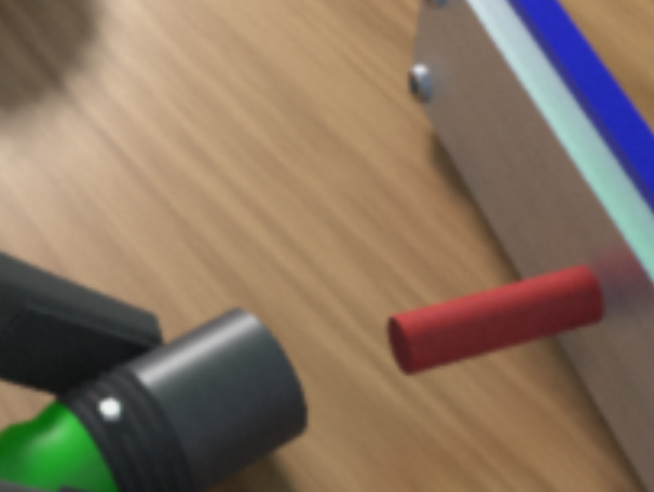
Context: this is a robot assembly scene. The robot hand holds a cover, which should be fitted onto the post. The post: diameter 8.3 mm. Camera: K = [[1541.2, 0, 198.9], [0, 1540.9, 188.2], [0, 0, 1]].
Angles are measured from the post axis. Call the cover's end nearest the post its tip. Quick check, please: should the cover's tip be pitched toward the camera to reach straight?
Yes

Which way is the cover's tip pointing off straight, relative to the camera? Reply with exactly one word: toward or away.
away

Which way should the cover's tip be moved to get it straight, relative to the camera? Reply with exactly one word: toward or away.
toward

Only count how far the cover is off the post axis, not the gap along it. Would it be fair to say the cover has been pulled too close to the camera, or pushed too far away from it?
pushed

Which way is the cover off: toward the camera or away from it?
Away from the camera, 7.5 mm.

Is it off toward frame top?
Yes

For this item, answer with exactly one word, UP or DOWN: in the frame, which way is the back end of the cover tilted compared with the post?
DOWN
